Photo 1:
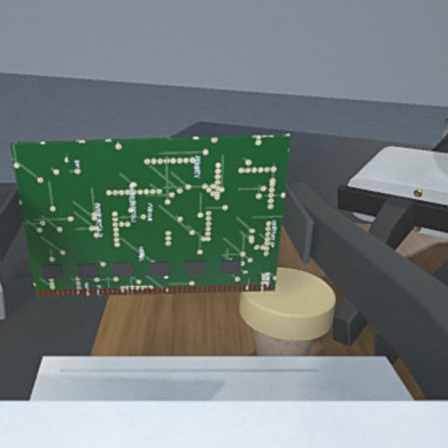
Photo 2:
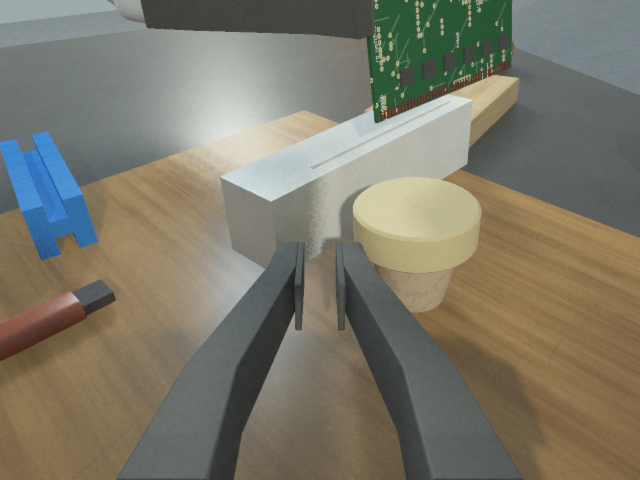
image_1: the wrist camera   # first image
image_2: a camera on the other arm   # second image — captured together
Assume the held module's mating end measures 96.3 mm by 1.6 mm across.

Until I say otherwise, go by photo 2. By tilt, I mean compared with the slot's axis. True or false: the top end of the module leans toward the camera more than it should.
False
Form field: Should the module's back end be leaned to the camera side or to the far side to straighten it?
The back end should be leaned 6° to the camera side.
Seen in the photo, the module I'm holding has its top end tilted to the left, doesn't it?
Yes
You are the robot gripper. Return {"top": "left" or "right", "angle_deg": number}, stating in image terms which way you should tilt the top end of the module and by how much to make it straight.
{"top": "right", "angle_deg": 5}
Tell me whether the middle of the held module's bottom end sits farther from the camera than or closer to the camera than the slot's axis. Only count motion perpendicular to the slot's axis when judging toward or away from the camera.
Closer
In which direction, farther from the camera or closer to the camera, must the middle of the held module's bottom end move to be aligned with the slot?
Farther
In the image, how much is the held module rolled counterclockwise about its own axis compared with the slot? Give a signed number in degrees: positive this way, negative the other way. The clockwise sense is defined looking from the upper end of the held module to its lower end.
0
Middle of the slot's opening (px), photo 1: (189, 370)
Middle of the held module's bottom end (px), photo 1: (155, 293)
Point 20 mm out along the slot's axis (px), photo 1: (190, 325)
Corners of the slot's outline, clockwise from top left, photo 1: (66, 368), (312, 368), (314, 372), (65, 372)
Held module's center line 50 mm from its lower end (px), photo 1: (151, 184)
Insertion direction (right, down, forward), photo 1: [0.00, 0.94, 0.33]
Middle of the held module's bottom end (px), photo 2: (450, 92)
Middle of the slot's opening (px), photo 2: (388, 131)
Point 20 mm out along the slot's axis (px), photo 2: (388, 87)
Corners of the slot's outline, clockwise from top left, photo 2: (313, 166), (446, 102), (450, 102), (317, 167)
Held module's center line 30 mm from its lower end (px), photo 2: (448, 16)
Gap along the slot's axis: 18.9 mm
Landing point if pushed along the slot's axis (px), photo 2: (447, 134)
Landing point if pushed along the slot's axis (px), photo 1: (155, 332)
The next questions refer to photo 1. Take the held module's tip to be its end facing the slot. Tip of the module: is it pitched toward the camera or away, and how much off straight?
Away, 8°
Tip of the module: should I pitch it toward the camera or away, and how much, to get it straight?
Toward, 8°
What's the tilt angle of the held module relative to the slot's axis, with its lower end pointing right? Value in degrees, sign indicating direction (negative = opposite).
1
